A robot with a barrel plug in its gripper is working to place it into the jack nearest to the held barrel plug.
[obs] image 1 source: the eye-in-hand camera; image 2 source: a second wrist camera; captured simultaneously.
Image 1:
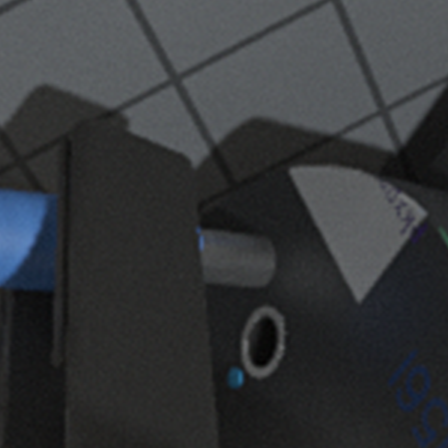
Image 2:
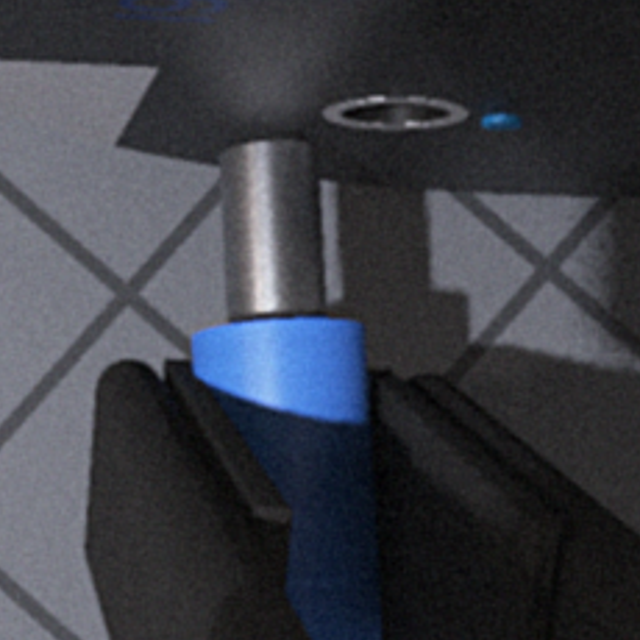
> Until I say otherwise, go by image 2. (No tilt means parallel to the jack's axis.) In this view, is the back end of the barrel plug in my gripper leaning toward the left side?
No

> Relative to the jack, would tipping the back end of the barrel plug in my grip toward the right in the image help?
No

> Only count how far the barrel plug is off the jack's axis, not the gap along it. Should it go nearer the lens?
Yes

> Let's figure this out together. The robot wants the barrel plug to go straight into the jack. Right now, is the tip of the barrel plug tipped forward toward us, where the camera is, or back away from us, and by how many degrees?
Back away from us, 2 degrees.

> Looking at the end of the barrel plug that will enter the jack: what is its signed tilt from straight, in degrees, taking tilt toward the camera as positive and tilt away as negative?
-2°

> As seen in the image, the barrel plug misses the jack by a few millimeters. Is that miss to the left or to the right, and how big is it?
To the left, 7 mm

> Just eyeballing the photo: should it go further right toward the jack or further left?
It should go further right.
